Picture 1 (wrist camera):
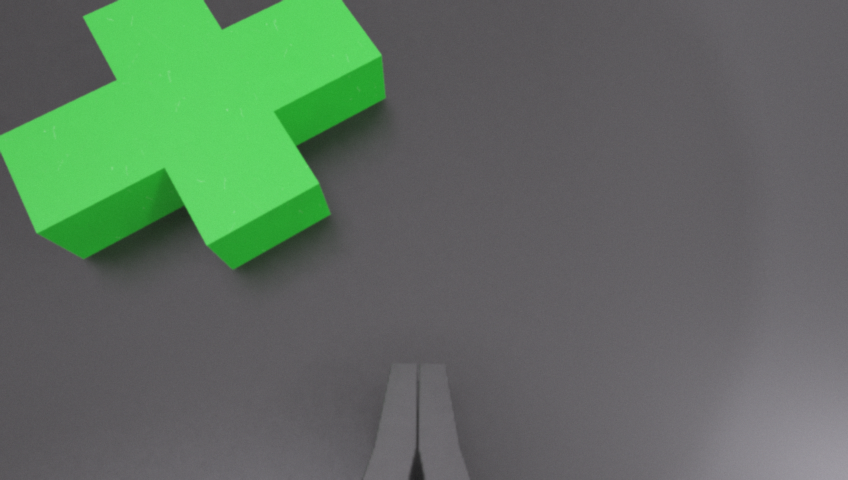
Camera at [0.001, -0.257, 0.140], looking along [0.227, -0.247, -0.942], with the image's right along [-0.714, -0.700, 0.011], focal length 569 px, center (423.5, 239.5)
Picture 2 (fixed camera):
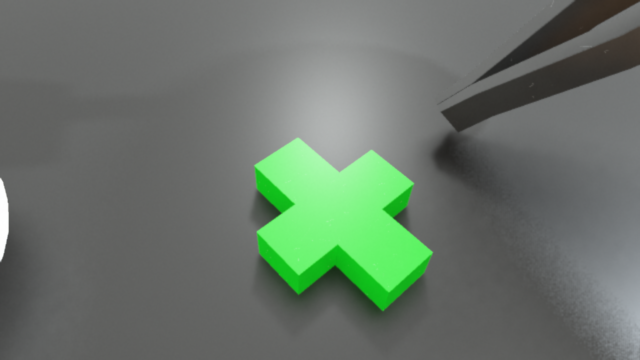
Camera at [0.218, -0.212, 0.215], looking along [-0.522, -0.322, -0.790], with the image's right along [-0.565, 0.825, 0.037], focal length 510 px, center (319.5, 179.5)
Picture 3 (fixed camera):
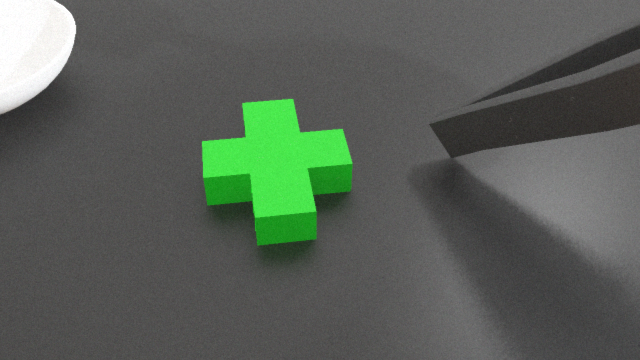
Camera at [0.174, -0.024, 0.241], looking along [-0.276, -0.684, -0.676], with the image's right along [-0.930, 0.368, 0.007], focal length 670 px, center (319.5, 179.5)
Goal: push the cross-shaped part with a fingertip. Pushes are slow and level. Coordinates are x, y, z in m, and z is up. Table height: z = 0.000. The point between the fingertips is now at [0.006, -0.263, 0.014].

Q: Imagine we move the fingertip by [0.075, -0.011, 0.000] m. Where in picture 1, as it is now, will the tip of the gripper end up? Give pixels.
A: [234, 151]

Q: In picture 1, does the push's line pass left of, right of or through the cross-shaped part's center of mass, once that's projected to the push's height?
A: Through it

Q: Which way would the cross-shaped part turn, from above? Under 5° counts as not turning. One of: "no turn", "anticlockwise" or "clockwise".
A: no turn

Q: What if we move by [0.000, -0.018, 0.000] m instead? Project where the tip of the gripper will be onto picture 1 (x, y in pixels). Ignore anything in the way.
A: [476, 346]

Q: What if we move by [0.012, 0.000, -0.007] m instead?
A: [379, 367]

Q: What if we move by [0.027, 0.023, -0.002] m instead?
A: [256, 394]

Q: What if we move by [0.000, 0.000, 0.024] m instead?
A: [418, 396]
